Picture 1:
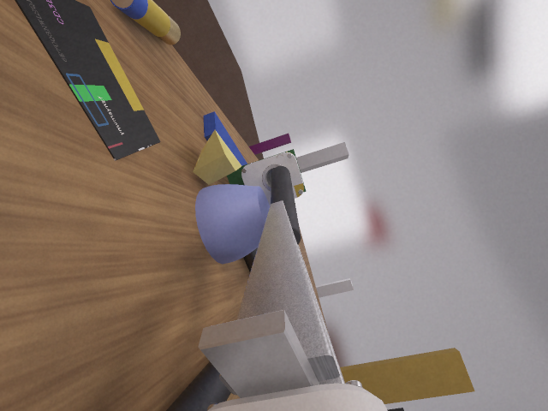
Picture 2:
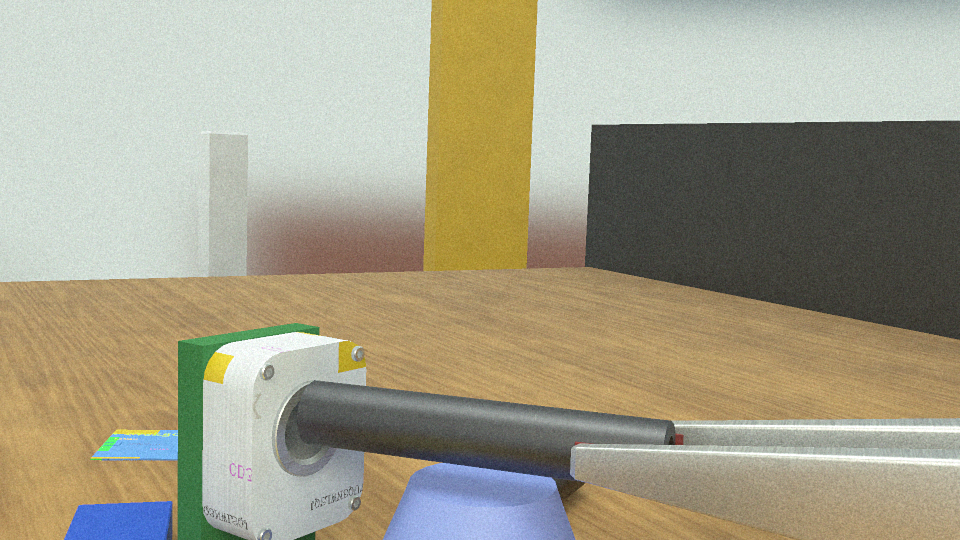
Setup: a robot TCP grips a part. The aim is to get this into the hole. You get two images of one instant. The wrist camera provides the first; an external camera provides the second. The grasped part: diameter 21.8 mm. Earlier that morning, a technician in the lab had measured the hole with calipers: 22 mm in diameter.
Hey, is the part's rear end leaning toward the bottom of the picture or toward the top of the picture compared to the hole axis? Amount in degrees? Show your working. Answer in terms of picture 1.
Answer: Tip at x=280, y=174
50 mm back along its center line: x=282, y=194
If it were straight, that would be at x=277, y=180
The difference has a component of 13.4 px toward the bottom of the picture
At about 1.03 px/mm, that's 13.4 / 1.03 = 13.0 mm
Its rear end leans asin(13.0 / 50) = 15° that way, so its tip points toward the top of the picture
Answer: Down, 15°

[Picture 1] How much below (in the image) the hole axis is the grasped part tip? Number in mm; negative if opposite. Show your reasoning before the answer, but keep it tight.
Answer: Tip at x=280, y=174, hole at x=275, y=178
Gap along the axis ≈ 3.1 mm
Pushed straight in, it lands at x=280, y=174
Its miss has a component of 3.9 px toward the top of the picture
Scale that way ≈ 0.86 px/mm
Offset = 3.9 / 0.86 = 4.5 mm
Answer: -4.5

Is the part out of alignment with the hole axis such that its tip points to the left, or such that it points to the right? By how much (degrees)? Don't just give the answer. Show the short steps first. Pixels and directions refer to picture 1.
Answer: Tip at x=280, y=174
50 mm back along its center line: x=282, y=194
If it were straight, that would be at x=277, y=180
The difference has a component of 4.8 px to the right
At about 1.04 px/mm, that's 4.8 / 1.04 = 4.6 mm
Its rear end leans asin(4.6 / 50) = 5° that way, so its tip points to the left
Answer: Left, 5°
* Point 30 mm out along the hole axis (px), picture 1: x=273, y=182
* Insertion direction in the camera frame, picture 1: [0.10, -0.23, 0.97]
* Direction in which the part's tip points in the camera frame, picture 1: [0.00, -0.48, 0.88]
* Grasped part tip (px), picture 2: x=313, y=412
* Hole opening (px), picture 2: x=311, y=428
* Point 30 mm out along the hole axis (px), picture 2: x=376, y=445
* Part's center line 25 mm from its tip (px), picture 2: x=379, y=420
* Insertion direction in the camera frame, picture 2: [-0.81, -0.10, 0.58]
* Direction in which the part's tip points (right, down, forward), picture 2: [-0.94, -0.06, 0.33]
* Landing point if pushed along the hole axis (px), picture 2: x=306, y=410

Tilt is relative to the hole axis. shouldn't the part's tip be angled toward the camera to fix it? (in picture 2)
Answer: no

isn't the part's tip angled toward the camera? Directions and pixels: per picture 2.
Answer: yes
